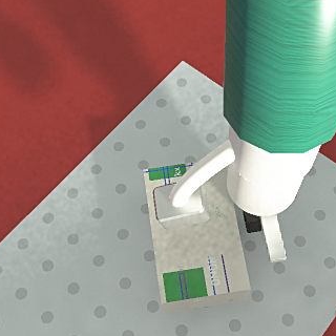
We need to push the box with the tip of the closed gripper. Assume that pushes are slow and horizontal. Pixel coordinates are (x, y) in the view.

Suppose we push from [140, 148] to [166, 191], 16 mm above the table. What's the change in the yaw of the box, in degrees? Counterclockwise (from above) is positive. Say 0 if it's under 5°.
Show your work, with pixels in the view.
In the view, it goes mostly down.
The center of mass is at [194, 234].
The push's line passes through the center of mass.
Pushing down, through the center of mass, slides it with almost no turn.
Answer: 0
